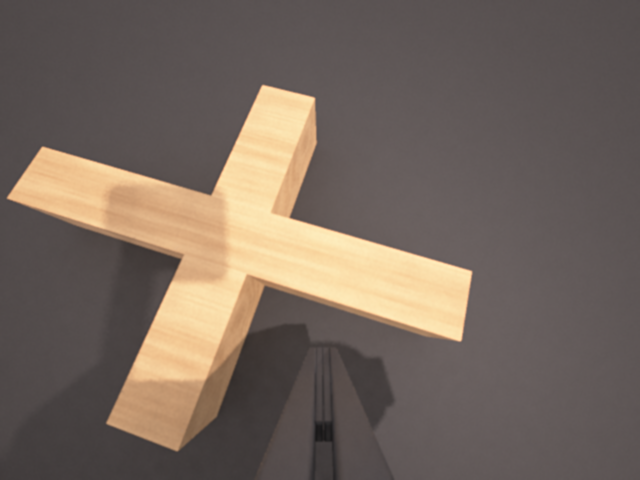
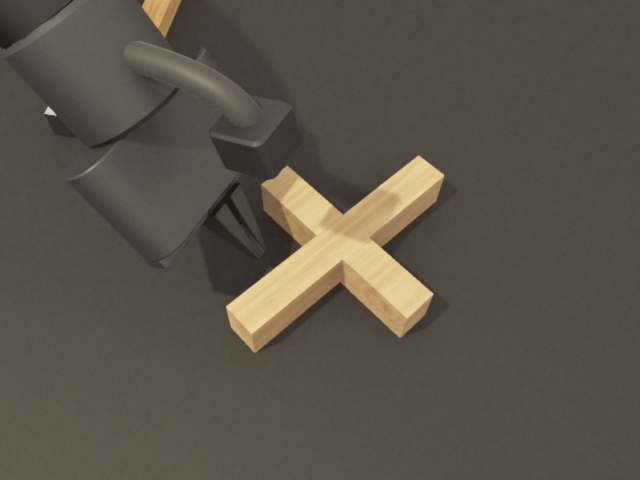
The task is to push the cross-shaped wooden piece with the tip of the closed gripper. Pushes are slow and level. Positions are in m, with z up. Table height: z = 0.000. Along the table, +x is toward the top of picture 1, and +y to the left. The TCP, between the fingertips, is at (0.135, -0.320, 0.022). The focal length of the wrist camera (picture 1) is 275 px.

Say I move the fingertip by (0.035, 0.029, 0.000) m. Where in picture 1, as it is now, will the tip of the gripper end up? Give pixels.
(241, 252)

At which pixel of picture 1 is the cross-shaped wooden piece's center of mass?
(240, 244)

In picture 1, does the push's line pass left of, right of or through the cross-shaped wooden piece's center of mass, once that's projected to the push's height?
Through it

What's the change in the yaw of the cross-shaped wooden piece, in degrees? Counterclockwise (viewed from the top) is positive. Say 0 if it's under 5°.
0
